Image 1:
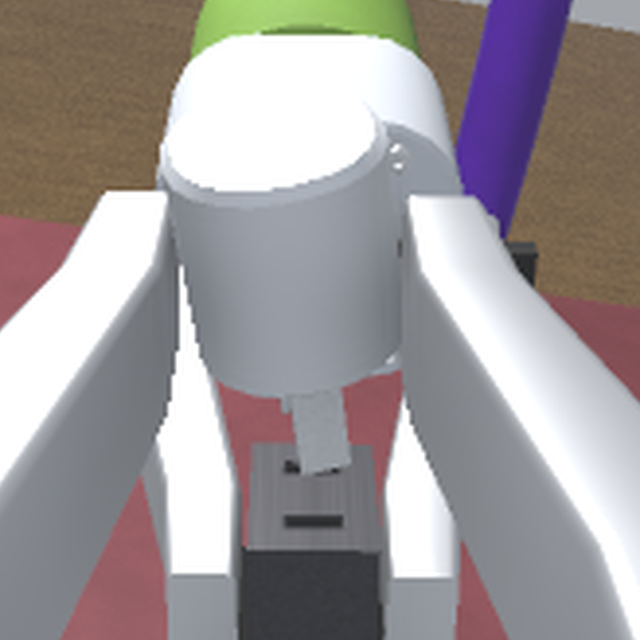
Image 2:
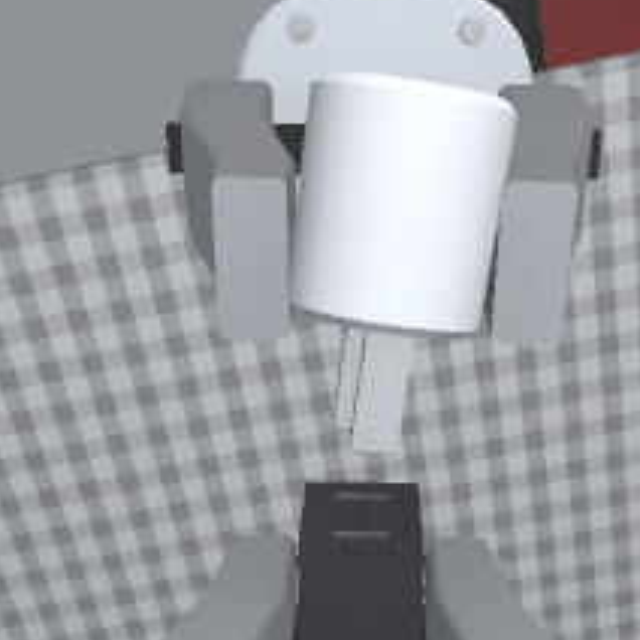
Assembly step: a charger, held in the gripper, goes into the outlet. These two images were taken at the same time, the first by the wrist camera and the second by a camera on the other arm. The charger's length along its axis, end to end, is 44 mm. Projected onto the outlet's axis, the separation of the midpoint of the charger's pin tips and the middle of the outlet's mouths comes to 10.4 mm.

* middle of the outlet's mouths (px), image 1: (313, 494)
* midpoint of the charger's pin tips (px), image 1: (315, 437)
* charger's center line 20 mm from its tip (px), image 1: (296, 312)
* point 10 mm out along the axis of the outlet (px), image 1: (314, 430)
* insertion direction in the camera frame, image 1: [-0.01, 0.88, 0.47]
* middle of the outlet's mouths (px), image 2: (361, 517)
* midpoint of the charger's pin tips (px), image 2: (362, 442)
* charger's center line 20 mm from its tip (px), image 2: (384, 292)
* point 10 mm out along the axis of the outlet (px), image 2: (362, 450)
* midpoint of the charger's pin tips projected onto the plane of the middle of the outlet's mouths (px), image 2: (361, 510)
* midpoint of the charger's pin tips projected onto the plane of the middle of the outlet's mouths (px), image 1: (313, 503)
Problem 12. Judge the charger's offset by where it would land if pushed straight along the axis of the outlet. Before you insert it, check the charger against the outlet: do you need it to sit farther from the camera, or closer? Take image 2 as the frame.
Closer
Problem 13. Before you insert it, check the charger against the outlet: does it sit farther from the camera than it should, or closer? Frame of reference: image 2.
Farther
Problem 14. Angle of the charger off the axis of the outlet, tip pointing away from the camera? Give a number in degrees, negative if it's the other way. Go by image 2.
-8
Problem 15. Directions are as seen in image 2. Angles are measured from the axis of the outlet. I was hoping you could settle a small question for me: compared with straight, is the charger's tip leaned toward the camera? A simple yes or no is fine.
Yes
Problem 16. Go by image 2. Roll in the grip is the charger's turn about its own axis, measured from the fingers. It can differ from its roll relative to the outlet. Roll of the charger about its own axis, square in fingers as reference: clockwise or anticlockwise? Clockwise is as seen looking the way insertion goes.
anticlockwise
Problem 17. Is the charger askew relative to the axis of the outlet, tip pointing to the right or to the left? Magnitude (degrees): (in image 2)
8 degrees left
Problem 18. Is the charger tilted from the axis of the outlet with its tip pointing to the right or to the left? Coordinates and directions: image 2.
left
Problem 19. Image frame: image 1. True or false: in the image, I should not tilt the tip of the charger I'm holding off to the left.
False
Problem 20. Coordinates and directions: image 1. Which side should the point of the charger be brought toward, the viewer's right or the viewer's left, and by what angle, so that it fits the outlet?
The viewer's left, 7°
